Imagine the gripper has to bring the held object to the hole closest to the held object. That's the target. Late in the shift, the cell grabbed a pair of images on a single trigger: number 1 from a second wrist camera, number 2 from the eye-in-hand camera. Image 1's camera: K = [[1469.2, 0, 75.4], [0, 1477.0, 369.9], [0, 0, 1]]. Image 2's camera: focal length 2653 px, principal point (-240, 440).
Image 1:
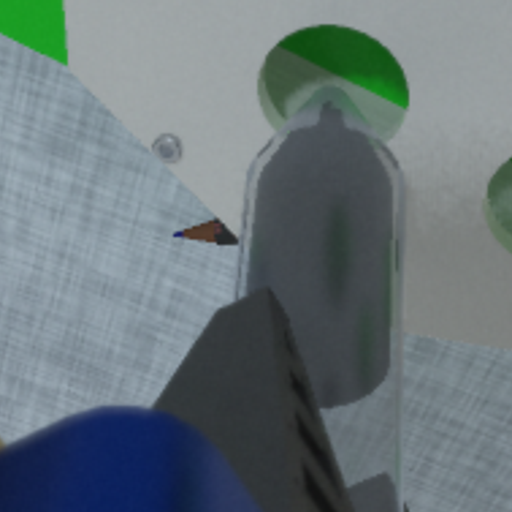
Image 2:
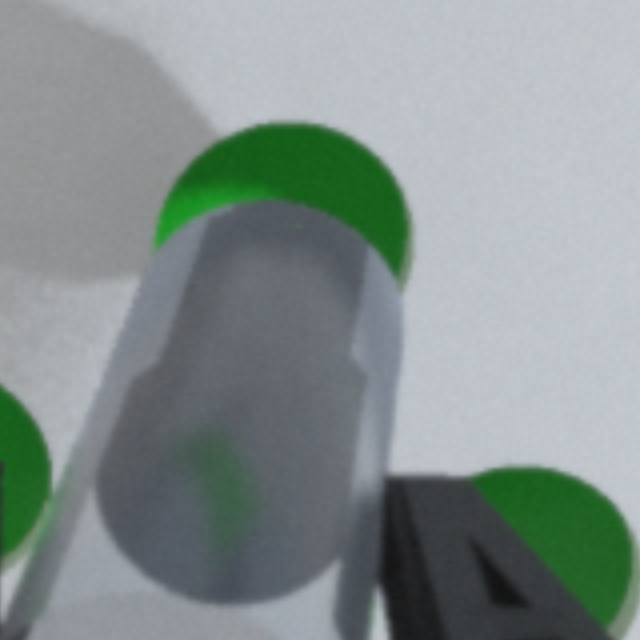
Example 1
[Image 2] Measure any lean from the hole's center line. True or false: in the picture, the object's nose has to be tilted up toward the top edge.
False
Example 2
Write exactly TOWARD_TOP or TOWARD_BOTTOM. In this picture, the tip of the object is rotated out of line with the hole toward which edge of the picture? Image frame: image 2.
TOWARD_TOP
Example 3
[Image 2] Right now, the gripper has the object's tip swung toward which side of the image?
Right
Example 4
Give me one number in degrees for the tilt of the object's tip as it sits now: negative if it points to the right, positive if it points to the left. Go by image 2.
-10°
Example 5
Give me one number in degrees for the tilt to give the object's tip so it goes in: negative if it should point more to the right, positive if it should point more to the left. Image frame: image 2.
+10°
